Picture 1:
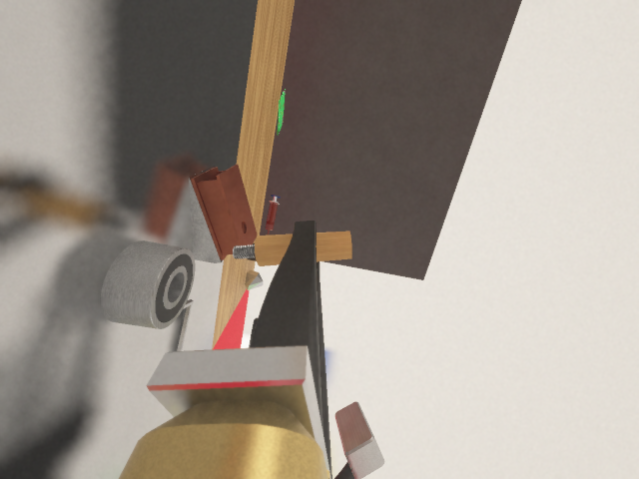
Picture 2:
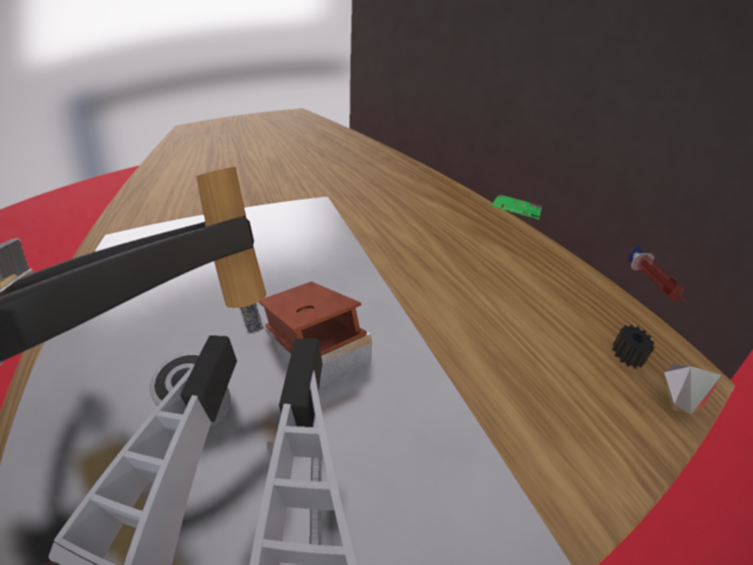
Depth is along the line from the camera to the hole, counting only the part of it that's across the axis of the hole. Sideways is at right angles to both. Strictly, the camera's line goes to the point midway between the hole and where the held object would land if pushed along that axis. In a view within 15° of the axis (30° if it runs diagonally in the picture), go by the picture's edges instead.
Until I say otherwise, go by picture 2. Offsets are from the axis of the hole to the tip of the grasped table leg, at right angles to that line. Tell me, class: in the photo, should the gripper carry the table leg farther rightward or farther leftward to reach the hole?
It should carry it farther rightward.
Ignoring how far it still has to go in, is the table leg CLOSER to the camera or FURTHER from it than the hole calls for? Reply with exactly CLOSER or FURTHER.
CLOSER
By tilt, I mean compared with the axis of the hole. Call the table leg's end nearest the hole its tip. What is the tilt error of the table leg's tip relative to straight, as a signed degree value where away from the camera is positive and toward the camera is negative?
+2°
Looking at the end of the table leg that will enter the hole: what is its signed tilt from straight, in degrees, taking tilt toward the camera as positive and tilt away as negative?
-2°
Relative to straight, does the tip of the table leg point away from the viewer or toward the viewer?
away
